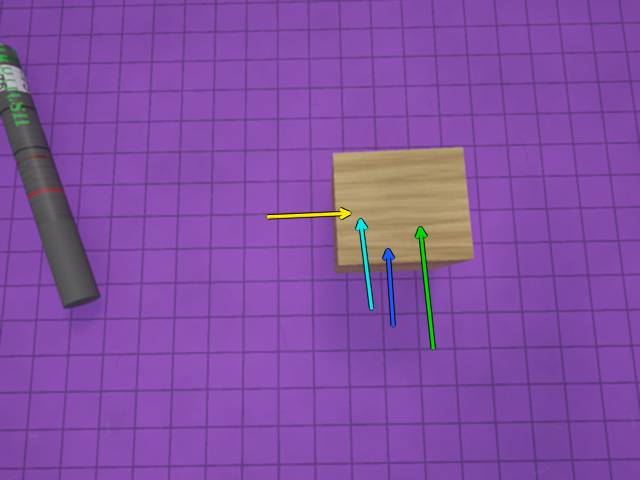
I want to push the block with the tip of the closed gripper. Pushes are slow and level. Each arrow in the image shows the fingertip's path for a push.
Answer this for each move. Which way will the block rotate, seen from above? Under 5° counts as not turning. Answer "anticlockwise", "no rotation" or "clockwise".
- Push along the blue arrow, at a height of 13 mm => no rotation
